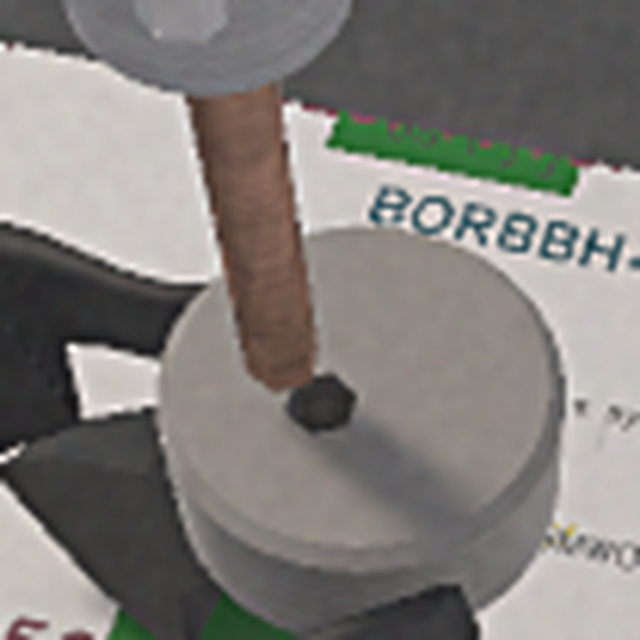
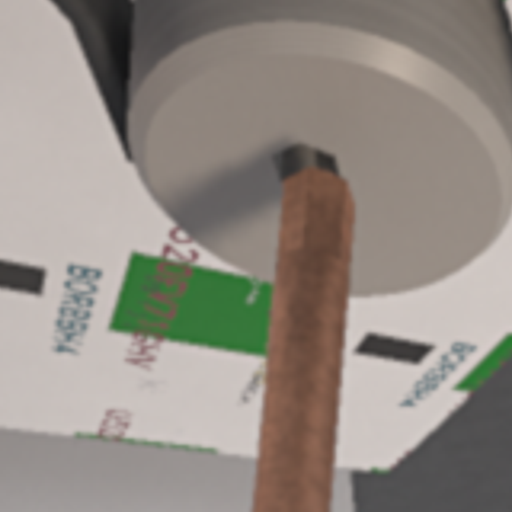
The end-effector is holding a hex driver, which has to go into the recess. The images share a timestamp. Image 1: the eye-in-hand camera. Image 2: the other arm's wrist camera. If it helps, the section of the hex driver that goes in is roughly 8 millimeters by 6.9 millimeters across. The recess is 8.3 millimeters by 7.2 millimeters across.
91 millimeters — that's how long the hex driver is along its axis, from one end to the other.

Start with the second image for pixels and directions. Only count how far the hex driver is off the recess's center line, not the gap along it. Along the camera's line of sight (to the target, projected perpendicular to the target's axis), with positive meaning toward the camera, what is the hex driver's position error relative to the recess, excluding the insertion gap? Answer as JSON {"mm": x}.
{"mm": 4}
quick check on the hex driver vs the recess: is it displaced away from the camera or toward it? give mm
toward the camera, 4 mm
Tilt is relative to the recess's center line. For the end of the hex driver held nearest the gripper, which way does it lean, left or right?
left
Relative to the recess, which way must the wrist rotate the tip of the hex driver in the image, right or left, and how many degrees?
Left, 3 degrees
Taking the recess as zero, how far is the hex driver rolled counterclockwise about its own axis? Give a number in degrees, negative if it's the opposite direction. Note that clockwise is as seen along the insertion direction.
5
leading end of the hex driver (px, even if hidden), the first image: (283, 363)
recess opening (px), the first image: (320, 403)
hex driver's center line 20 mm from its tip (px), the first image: (260, 244)
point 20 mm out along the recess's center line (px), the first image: (305, 281)
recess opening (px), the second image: (307, 168)
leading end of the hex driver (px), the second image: (320, 189)
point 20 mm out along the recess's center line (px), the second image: (302, 333)
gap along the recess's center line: 5 mm
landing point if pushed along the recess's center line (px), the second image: (322, 148)
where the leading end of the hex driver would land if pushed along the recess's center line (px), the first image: (287, 391)
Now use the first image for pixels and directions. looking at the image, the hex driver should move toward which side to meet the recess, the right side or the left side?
the right side
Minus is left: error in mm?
-3 mm
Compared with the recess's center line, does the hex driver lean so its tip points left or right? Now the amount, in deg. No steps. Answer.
1 degree right
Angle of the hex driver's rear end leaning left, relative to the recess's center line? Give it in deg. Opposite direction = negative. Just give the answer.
1
